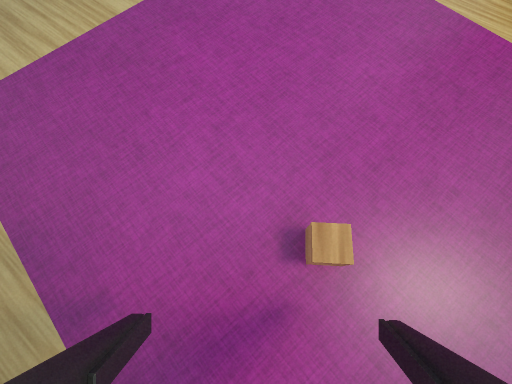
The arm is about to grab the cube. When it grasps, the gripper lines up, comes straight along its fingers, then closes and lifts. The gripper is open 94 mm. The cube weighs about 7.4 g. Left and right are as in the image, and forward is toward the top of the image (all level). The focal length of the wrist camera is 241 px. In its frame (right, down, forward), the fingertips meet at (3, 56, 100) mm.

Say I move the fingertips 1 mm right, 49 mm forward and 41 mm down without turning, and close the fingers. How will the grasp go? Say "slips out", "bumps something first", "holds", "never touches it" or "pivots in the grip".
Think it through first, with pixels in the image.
Open fingertips: (192, 227) and (337, 229)
Their height above the table: 11 mm
Way in: a finger hits the cube at (348, 239).
Answer: bumps something first
